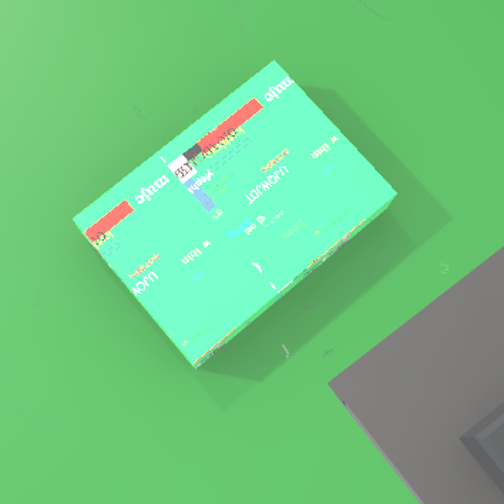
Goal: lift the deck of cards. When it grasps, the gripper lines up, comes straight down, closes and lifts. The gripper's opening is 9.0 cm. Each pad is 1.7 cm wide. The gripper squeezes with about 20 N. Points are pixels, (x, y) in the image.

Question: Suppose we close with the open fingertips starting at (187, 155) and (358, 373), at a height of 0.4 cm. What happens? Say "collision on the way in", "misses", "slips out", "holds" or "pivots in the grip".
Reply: collision on the way in
